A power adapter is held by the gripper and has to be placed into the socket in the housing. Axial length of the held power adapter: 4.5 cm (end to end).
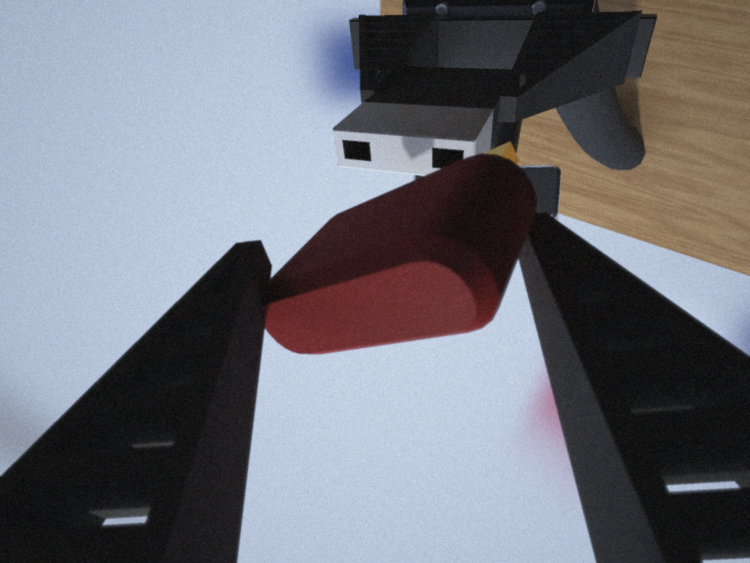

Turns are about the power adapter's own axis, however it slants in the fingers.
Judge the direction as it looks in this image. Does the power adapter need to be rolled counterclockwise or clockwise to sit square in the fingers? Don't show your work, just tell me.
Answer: clockwise
